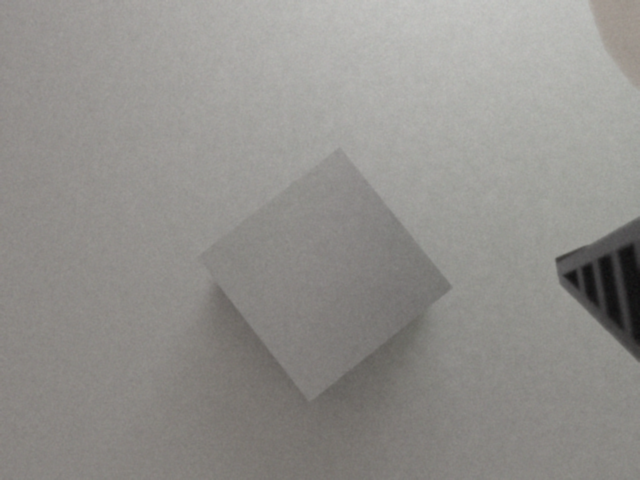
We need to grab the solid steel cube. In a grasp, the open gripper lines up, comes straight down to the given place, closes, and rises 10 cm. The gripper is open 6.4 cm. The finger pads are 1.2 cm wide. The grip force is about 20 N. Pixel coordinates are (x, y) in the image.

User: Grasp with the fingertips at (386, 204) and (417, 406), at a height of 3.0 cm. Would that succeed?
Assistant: No.
